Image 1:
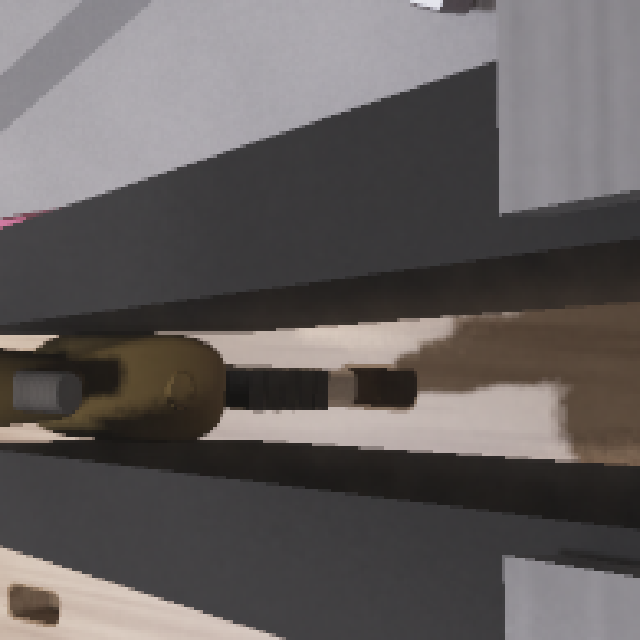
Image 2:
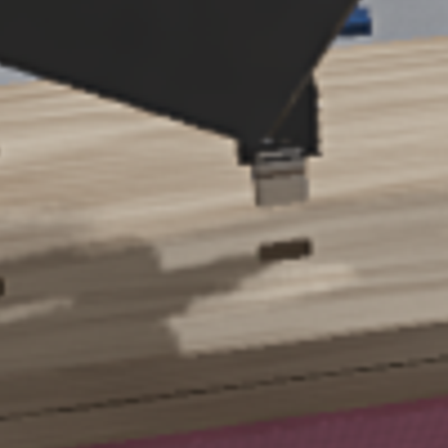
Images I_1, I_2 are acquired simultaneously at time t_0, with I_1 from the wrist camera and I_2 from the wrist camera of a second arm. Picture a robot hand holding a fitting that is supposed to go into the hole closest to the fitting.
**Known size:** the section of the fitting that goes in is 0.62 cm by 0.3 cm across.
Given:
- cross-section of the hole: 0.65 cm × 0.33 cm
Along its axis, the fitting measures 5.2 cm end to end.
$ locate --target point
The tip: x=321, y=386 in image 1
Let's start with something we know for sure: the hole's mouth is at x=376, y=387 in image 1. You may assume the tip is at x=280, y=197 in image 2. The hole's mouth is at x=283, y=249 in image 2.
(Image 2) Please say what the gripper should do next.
It's lined up and straight, so guide it straight in.

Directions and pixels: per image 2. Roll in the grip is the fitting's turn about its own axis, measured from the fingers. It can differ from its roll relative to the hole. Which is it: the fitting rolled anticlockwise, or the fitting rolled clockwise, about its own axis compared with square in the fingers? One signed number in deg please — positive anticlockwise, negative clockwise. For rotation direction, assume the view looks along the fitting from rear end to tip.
-3
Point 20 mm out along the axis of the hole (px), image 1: x=234, y=388
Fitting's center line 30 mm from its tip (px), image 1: x=80, y=387
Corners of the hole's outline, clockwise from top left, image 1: x=341, y=366, x=415, y=369, x=413, y=409, x=339, y=404
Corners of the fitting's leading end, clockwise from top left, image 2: x=252, y=192, x=305, y=185, x=309, y=203, x=255, y=209
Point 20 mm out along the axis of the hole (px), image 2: x=276, y=116
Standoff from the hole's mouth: 8.2 mm
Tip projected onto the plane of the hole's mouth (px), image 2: x=283, y=249
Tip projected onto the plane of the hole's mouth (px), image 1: x=376, y=386
